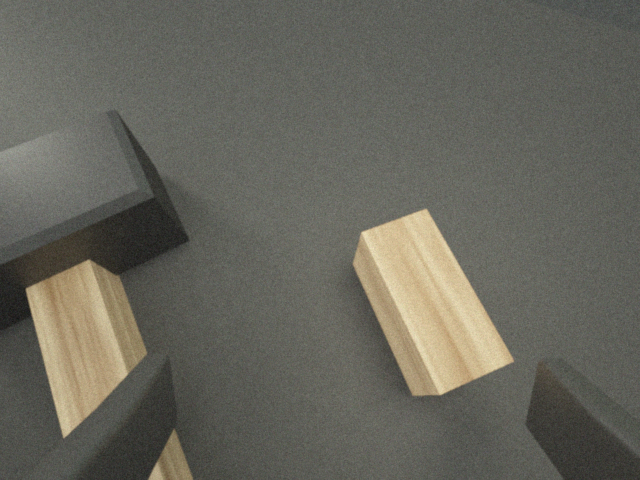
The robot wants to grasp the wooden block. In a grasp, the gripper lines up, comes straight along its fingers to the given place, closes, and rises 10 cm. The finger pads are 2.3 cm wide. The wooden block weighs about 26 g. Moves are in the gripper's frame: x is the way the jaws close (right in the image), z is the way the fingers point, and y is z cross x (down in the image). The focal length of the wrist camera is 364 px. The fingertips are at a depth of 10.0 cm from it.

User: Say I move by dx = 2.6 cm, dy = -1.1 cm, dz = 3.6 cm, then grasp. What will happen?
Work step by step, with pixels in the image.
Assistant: Open fingertips: (283, 298) and (554, 301)
Their height above the table: 1.6 cm
Way in: clear.
The fingers overlap it by 3.0 cm from their tips.
Width at the pads: 2.9 cm
Once gripped, the pads press on it head-on.
Weight: about 26 g
Center of mass: (419, 304)
The pads can hold that.
Answer: It's held firmly, and lifts cleanly.

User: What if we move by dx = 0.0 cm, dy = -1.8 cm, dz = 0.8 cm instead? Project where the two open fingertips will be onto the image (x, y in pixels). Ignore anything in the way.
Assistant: (177, 316) and (528, 320)

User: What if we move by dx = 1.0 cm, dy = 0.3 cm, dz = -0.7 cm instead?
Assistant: (205, 420) and (585, 424)

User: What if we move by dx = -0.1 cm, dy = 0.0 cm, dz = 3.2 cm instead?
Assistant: (205, 329) and (478, 331)

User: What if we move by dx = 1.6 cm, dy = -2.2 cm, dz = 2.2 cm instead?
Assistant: (243, 285) and (554, 288)
